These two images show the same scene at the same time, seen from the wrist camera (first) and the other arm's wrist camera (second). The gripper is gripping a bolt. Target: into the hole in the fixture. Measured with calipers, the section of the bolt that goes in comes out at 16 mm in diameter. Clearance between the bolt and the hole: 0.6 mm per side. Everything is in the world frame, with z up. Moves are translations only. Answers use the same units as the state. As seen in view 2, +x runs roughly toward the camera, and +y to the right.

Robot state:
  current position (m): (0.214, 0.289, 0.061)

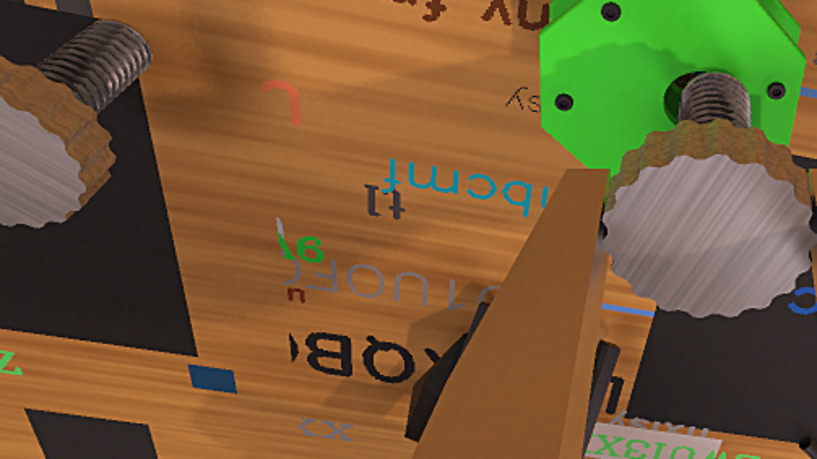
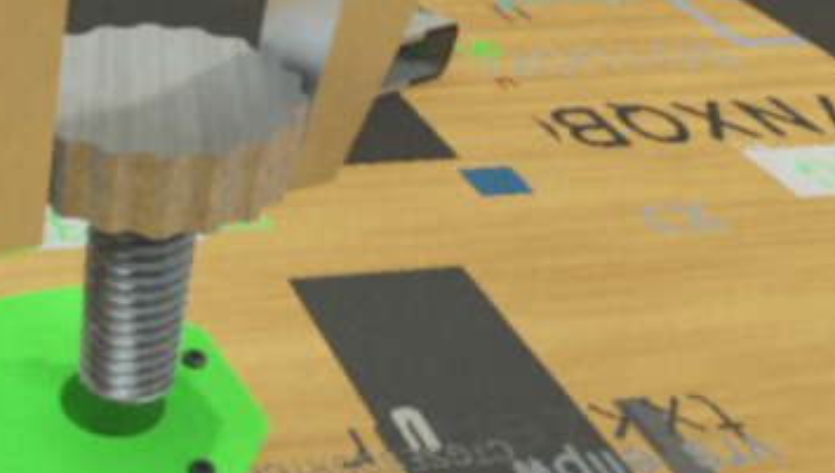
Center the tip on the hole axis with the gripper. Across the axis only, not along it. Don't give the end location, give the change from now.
(0.004, -0.002, 0.000)
